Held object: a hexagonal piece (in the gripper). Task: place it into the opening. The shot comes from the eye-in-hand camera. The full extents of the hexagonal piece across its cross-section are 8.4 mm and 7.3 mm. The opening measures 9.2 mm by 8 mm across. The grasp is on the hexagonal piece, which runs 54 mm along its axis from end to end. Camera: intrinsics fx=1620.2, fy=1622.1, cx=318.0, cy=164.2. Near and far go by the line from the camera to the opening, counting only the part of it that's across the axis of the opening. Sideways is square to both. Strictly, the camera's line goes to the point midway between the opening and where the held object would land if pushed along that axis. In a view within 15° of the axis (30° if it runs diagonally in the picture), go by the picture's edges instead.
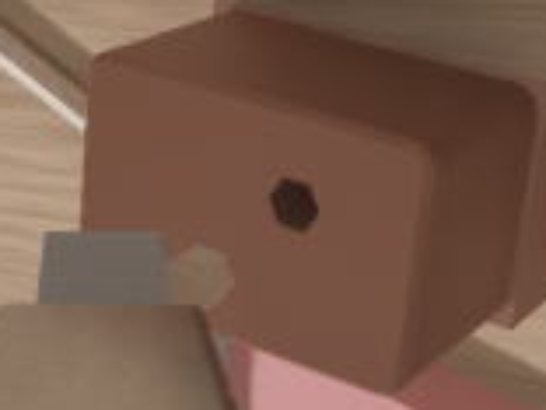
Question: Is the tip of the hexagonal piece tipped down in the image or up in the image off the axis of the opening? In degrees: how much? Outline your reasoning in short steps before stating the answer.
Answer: Tip at [208, 274]
10 mm back along its center line: [165, 297]
If it were straight, that would be at [166, 298]
The difference has a component of 1.2 px up in the image
At about 7.65 px/mm, that's 1.2 / 7.65 = 0.2 mm
Its back end leans asin(0.2 / 10) = 1° that way, so its tip points down in the image
Answer: Down, 1°
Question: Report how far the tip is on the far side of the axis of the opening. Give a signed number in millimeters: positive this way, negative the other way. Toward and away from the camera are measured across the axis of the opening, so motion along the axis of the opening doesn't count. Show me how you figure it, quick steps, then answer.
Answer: Tip at [208, 274], opening at [293, 205]
Gap along the axis ≈ 29.7 mm
Pushed straight in, it lands at [319, 212]
Its miss has a component of 18.6 px closer to the camera
Scale that way ≈ 5.36 px/mm
Offset = 18.6 / 5.36 = 3.5 mm
Answer: -3.5
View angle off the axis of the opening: 36°
